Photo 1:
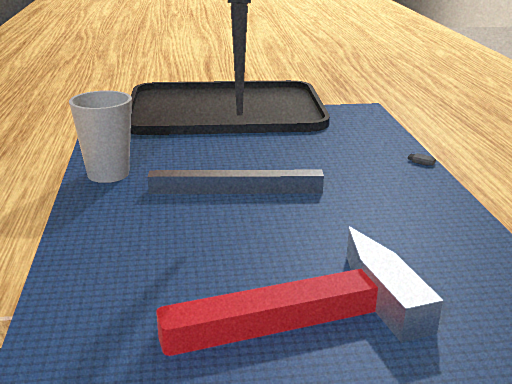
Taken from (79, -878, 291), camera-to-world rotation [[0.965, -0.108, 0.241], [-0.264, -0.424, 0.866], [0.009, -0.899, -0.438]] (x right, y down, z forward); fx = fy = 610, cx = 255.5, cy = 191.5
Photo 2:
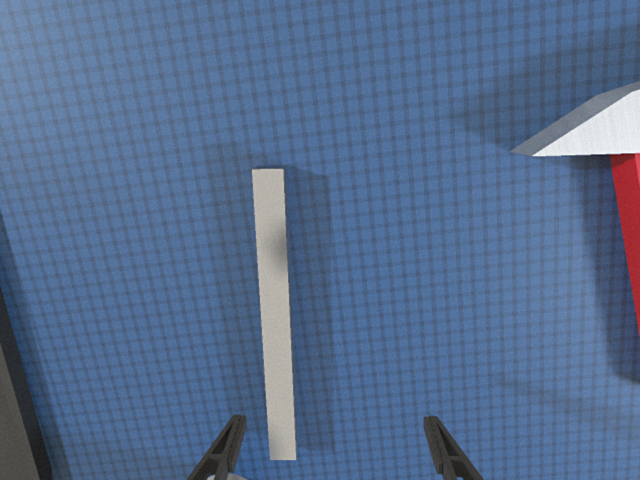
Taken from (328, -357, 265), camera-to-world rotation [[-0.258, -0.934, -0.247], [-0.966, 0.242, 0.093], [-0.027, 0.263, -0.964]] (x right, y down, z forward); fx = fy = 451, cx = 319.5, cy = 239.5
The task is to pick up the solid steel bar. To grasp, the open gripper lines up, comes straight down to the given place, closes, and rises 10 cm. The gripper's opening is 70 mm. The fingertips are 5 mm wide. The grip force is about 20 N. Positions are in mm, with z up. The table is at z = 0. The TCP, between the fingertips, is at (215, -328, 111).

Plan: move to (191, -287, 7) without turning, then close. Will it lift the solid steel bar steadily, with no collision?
Yes.

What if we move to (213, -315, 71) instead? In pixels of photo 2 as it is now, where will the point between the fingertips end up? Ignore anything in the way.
(308, 377)

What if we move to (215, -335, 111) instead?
(351, 417)

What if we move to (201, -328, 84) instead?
(341, 407)
